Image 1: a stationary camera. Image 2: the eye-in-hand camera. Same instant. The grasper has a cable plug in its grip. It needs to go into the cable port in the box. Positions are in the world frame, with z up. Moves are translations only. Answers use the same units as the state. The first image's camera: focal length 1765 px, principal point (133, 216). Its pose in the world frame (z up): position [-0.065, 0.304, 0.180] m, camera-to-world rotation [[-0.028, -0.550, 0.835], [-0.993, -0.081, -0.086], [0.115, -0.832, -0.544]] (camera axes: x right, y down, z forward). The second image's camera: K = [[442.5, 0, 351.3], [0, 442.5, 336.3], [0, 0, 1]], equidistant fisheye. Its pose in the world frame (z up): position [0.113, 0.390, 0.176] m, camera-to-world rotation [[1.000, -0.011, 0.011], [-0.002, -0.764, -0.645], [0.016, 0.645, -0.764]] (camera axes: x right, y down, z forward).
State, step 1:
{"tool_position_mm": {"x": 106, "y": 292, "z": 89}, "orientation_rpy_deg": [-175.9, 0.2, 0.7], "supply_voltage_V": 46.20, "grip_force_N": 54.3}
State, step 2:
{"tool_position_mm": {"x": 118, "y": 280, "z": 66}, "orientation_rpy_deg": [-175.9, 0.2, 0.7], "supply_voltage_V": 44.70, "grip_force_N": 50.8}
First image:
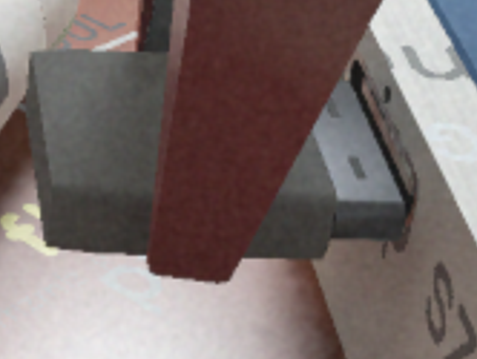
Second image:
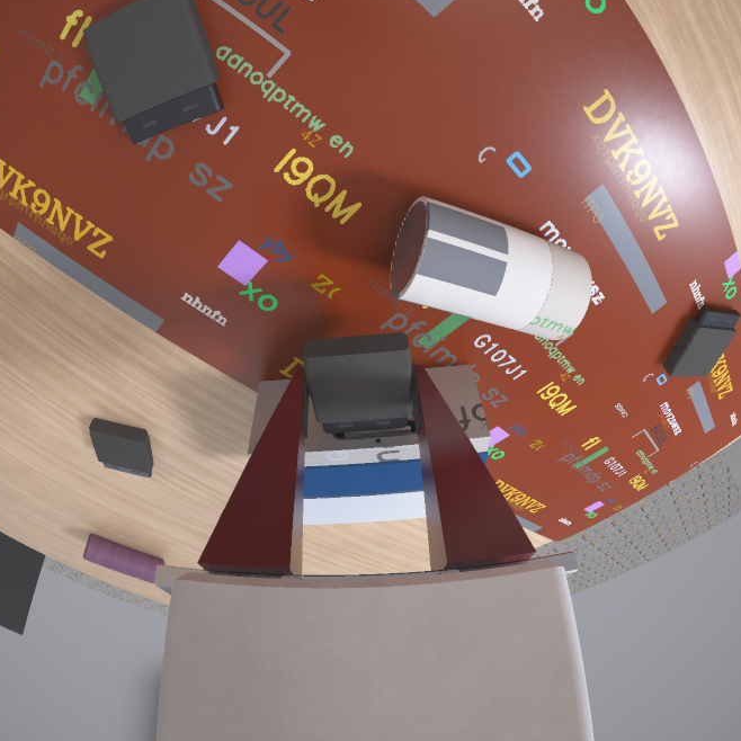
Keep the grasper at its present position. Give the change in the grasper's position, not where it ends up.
{"x": 0, "y": 0, "z": 0}
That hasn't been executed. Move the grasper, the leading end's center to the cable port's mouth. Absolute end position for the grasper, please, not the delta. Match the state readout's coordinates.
{"x": 123, "y": 278, "z": 67}
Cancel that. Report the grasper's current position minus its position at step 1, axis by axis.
{"x": 12, "y": -12, "z": -23}
